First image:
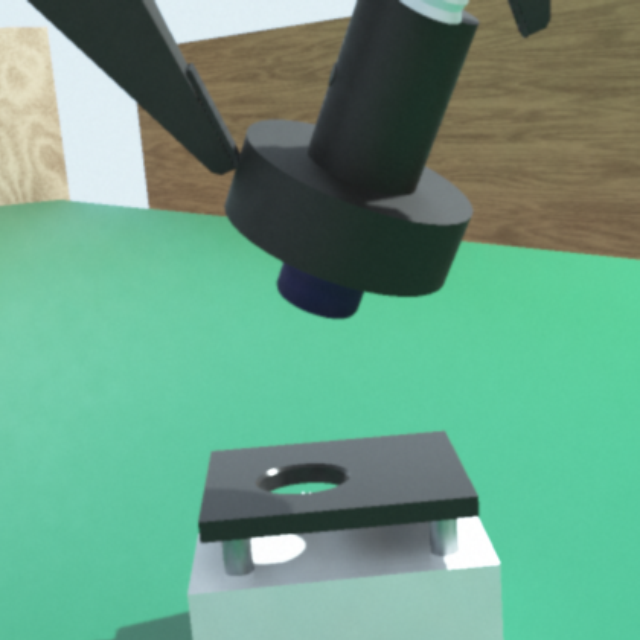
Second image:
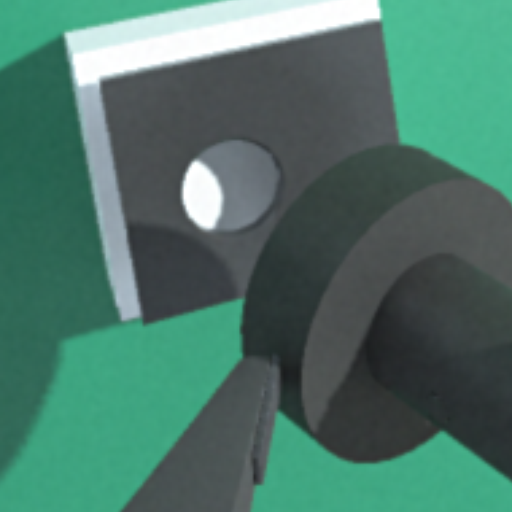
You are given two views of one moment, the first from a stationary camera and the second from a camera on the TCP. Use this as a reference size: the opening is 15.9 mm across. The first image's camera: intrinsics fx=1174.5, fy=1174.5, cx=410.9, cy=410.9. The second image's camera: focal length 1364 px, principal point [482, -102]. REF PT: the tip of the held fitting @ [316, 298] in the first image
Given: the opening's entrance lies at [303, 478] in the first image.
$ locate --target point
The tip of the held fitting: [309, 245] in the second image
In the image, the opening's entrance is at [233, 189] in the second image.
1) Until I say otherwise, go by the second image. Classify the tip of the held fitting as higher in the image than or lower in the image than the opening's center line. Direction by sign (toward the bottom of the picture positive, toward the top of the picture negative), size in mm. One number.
-0.1

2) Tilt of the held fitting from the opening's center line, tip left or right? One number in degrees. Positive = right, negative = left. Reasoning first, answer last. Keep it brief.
Tip at [309, 245]
30 mm back along its center line: [453, 342]
If it were straight, that would be at [367, 321]
The difference has a component of 94.8 px right
At about 7.79 px/mm, that's 94.8 / 7.79 = 12.2 mm
Its tail end leans asin(12.2 / 30) = 24° that way, so its tip points left
Answer: -24

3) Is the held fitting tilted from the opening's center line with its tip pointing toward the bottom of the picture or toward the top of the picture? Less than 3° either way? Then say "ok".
Up
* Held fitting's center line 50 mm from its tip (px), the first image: [417, 13]
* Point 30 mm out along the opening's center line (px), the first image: [288, 312]
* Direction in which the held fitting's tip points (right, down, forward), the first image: [-0.34, 0.83, 0.43]
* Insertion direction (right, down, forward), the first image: [0.06, 0.96, 0.26]
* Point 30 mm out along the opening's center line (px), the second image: [271, 246]
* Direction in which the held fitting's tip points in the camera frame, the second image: [-0.69, -0.23, 0.68]
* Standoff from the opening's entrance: 32.2 mm
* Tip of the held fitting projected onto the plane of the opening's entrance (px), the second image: [263, 185]
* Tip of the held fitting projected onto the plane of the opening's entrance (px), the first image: [330, 476]
